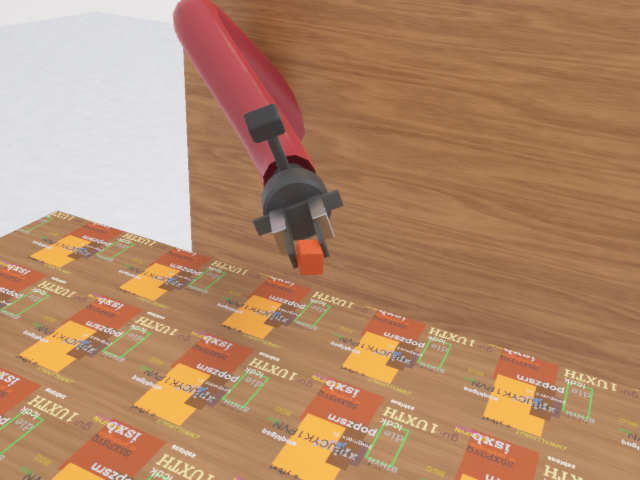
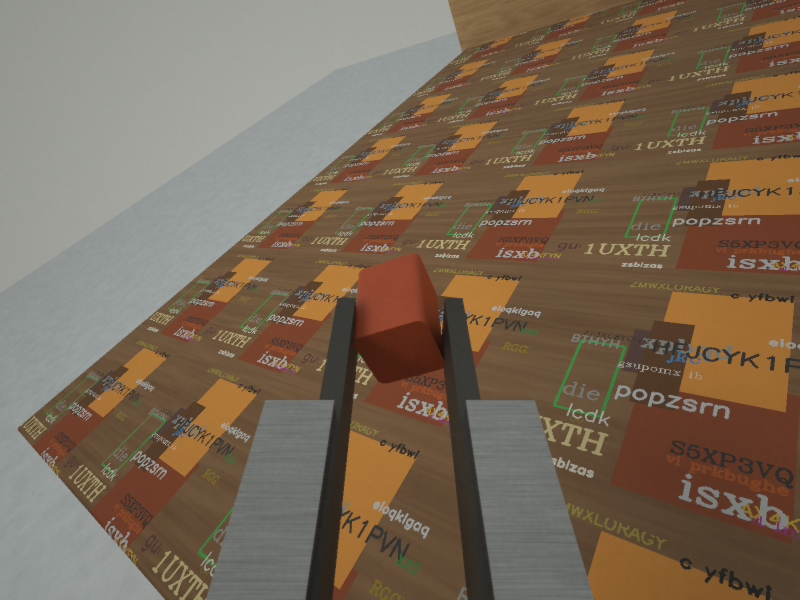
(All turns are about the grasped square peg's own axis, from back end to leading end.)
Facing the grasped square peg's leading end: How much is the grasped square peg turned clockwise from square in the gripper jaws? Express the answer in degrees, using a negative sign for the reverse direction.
21
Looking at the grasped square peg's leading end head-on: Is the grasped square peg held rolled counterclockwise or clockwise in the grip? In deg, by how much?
Clockwise, 21 degrees
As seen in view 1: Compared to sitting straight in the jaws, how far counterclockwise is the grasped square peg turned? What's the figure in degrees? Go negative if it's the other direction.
-21
